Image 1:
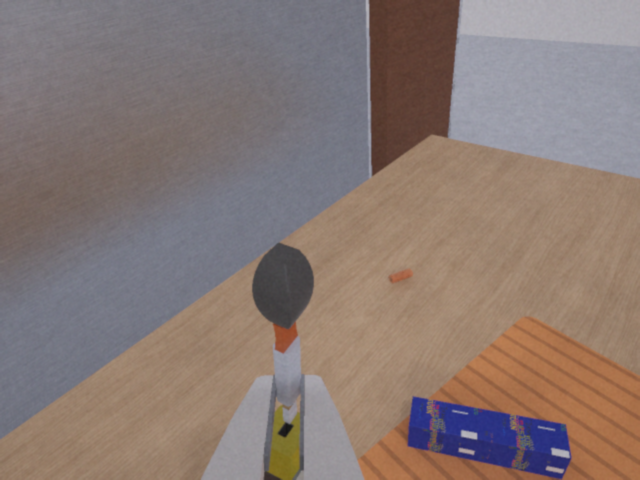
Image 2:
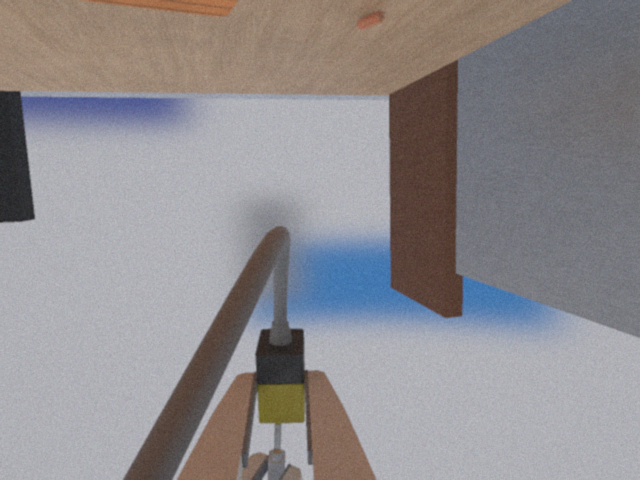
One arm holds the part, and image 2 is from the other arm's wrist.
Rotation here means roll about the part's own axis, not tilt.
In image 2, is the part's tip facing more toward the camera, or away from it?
toward
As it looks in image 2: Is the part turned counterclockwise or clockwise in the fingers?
counterclockwise
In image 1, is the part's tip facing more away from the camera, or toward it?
away
